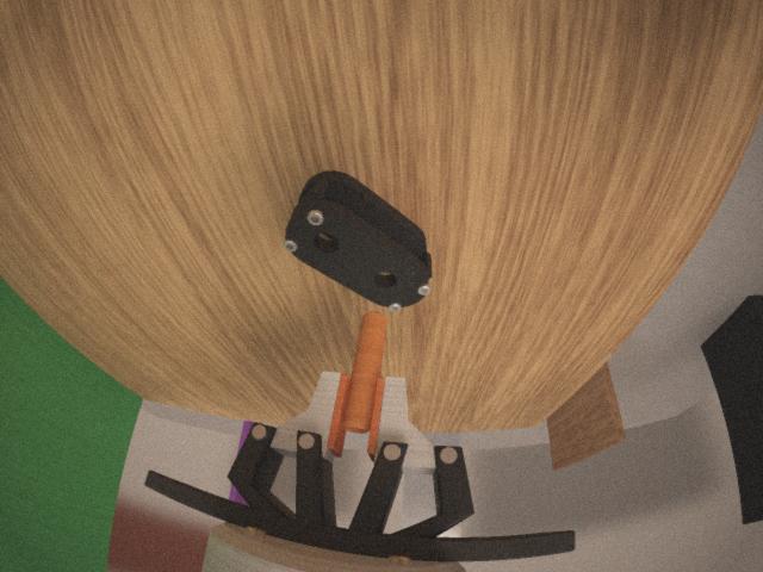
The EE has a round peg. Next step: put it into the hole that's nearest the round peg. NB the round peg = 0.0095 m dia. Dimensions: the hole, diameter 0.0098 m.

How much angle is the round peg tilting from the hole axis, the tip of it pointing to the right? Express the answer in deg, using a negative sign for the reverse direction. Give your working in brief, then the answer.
Tip at (375, 316)
30 mm back along its center line: (363, 390)
If it were straight, that would be at (369, 392)
The difference has a component of 6.0 px to the left
At about 3.1 px/mm, that's 6.0 / 3.1 = 1.9 mm
Its back end leans asin(1.9 / 30) = 4° that way, so its tip points to the right
=> 4
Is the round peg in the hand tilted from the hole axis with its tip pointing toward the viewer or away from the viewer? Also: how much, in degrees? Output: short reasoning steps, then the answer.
If it were straight, the round peg would be seen about 56° from end-on
It's seen about 54° from end-on
Its back end leans 56 - 54 = 2° toward the viewer, so its tip points away from the viewer
=> away, 2 deg
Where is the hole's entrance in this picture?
(384, 280)
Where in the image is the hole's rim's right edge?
(396, 281)
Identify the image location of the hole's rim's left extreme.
(372, 279)
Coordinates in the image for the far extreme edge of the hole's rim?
(384, 287)
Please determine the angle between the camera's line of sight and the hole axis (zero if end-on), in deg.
50 deg
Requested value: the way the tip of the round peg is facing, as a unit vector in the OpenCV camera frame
[0.12, -0.74, 0.66]
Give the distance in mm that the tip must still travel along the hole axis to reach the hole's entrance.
18.5 mm
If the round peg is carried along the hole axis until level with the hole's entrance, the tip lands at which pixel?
(378, 278)
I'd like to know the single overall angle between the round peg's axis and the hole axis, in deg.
4 deg
